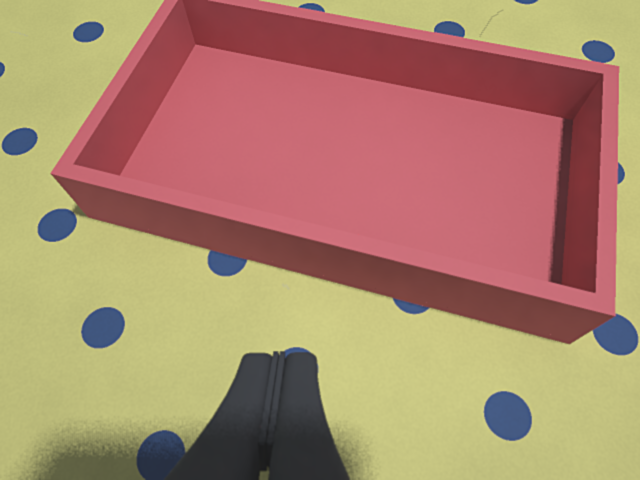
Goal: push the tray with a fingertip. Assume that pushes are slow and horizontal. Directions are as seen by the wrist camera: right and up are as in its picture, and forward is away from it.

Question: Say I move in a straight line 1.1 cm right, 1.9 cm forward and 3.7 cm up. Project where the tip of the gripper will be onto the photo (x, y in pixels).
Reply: (327, 195)

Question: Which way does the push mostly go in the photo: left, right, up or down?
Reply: up

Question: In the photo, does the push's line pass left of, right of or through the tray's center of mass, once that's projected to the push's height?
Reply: Through it

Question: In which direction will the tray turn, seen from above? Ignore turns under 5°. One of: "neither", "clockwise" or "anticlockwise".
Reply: neither
